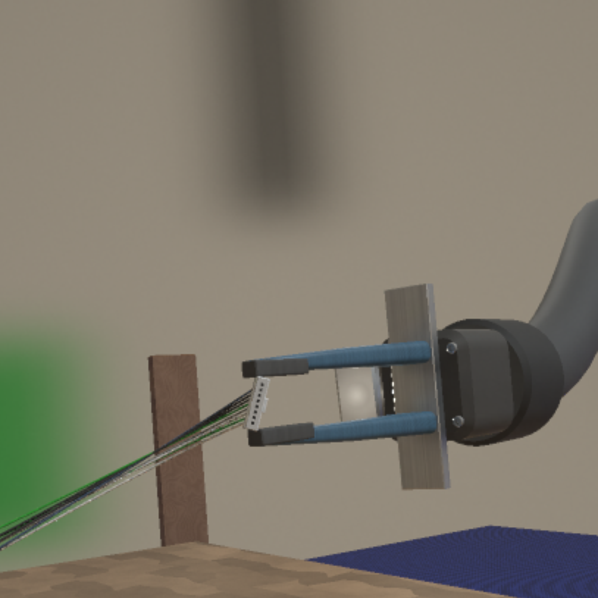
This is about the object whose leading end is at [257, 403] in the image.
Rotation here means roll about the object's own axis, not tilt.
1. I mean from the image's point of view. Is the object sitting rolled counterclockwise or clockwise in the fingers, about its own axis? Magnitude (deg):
clockwise, 19°
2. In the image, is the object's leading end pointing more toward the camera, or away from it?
toward
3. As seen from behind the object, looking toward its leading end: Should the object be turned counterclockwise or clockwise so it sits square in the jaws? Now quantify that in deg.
clockwise, 19°
